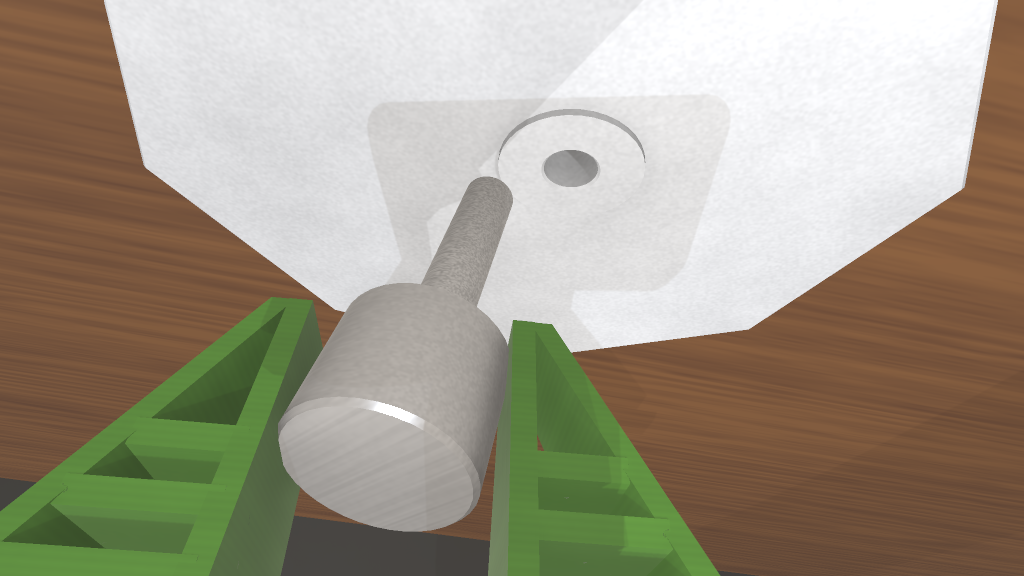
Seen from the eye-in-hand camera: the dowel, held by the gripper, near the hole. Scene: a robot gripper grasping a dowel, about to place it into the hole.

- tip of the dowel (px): (489, 198)
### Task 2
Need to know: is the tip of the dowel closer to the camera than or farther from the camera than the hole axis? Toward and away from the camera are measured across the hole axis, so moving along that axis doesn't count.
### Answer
closer
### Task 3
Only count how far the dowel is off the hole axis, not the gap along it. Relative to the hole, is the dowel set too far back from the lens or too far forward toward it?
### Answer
Too far forward toward the lens, 2.5 mm.
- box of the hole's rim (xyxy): [543, 151, 597, 188]
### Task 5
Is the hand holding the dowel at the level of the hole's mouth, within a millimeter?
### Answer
no
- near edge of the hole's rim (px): (573, 151)
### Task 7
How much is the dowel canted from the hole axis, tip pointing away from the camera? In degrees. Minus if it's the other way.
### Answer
19
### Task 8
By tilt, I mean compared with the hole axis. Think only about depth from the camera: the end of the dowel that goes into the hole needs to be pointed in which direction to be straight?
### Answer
Toward the camera
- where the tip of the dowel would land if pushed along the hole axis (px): (495, 152)
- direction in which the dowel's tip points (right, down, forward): [0.18, -0.61, 0.77]
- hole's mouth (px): (570, 171)
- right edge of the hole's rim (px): (597, 173)
